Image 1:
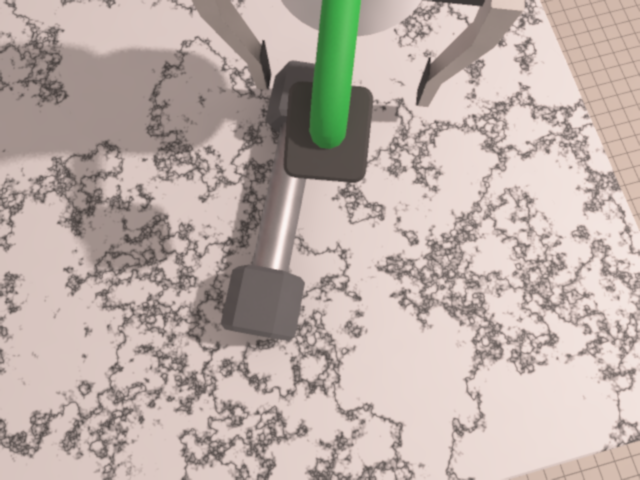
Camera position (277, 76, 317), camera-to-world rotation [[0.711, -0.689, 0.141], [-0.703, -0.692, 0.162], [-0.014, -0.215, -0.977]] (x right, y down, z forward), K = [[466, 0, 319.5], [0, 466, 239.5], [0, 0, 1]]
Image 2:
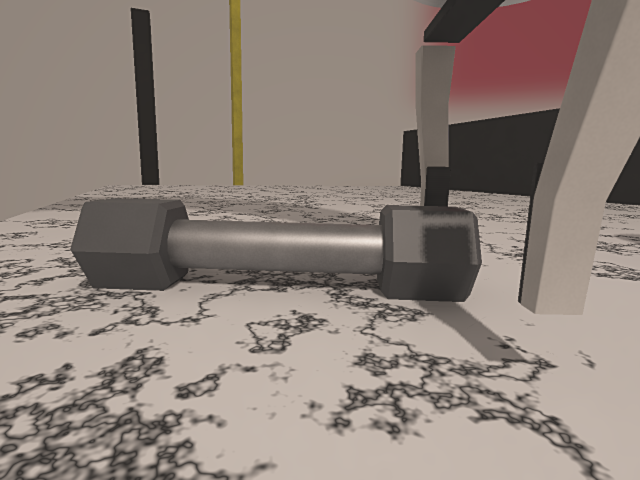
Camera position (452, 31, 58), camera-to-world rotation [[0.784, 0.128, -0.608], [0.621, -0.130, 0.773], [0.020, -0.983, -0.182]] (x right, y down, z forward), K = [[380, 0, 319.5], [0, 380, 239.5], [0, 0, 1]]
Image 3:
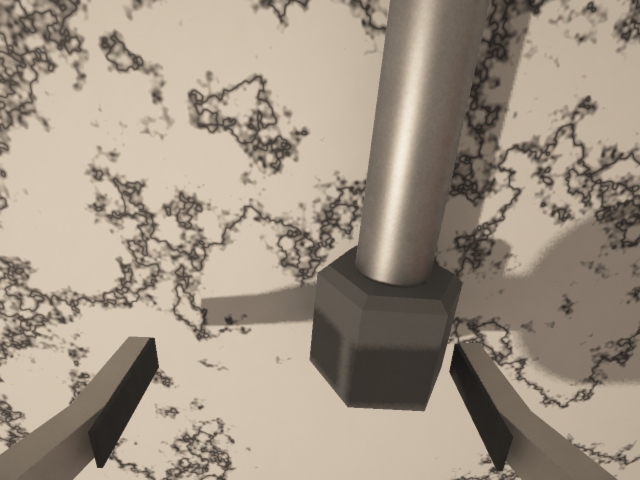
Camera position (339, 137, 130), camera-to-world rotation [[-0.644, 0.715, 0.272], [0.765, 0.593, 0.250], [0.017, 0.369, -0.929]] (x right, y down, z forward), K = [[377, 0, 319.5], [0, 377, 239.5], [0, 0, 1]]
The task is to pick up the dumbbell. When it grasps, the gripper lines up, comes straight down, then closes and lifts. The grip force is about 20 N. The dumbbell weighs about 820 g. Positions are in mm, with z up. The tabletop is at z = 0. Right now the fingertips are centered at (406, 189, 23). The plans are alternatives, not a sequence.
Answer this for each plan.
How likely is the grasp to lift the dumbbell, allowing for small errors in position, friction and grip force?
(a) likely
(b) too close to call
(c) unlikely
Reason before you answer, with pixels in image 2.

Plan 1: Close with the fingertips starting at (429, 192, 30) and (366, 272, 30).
Open fingertips: (535, 249) and (447, 216)
Their height above the table: 30 mm
Way in: clear.
Between the pads: nothing. They close 4 mm to the side of it.
Answer: c

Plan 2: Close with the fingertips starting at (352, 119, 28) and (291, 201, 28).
Open fingertips: (251, 254) and (286, 218)
Their height above the table: 28 mm
Way in: clear.
The fingers overlap it by 4 mm from their tips.
They meet a corner or a slope.
That's too steep for friction to hold.
Answer: c
